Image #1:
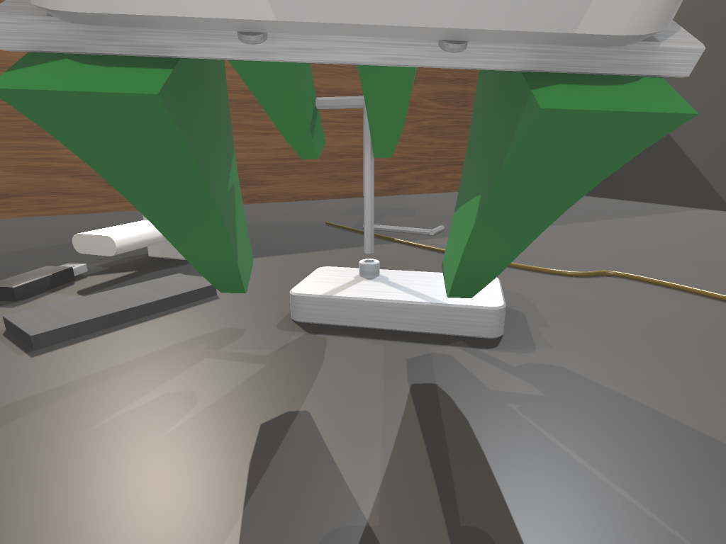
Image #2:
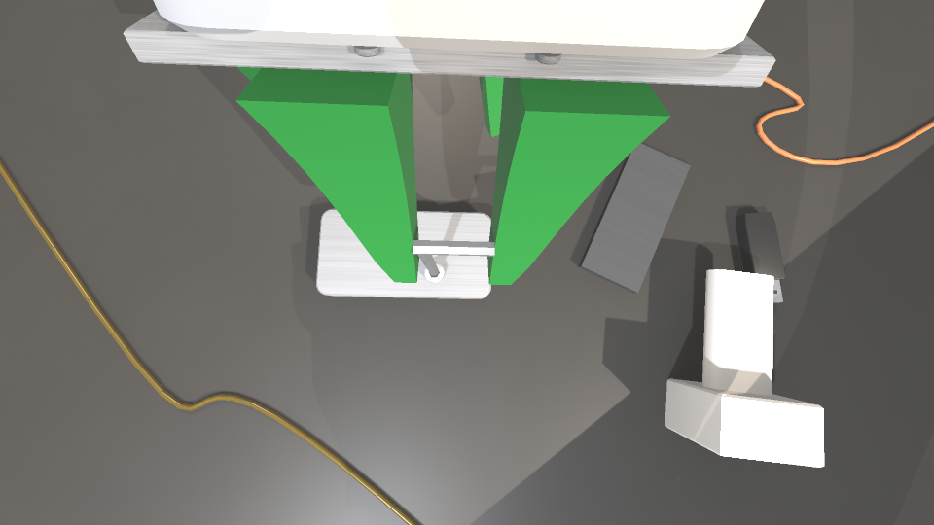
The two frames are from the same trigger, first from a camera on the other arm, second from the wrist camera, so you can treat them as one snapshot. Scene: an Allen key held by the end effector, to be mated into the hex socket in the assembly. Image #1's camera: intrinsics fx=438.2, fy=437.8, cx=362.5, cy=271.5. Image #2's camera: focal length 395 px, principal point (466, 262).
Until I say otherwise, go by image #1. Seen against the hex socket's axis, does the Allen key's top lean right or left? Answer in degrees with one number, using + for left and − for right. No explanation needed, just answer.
0
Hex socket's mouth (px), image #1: (369, 261)
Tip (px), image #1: (368, 253)
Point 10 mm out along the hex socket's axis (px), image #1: (369, 239)
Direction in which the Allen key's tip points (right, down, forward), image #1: [0.00, 0.96, 0.28]
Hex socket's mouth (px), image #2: (434, 272)
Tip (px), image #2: (434, 271)
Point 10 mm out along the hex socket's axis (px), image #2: (432, 269)
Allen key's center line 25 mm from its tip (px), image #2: (430, 264)
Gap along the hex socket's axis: 3.7 mm
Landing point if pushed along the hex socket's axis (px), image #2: (434, 272)
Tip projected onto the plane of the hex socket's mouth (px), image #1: (368, 261)
